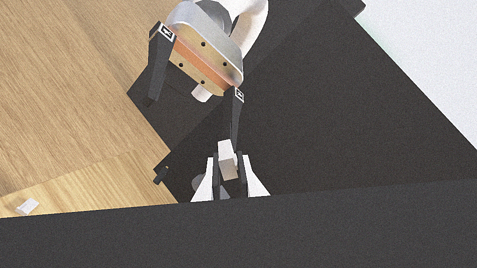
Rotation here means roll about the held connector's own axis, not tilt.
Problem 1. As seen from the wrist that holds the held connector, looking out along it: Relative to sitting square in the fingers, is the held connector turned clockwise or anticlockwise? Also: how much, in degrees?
10° anticlockwise
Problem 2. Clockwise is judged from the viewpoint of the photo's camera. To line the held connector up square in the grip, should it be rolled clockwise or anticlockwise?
clockwise
